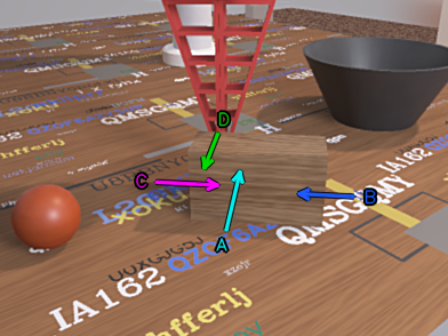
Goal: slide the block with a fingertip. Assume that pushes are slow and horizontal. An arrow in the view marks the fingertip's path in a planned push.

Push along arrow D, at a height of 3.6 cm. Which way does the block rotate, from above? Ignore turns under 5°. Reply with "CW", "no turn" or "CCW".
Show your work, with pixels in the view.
The push goes from [217, 133] to [204, 167].
In the view, it goes mostly down.
The center of mass is at [258, 177]. Projected to the push's height, it's at [258, 160].
The push's line passes left of the center of mass.
Pushing down, left of the center of mass, turns it counterclockwise.
Answer: CCW
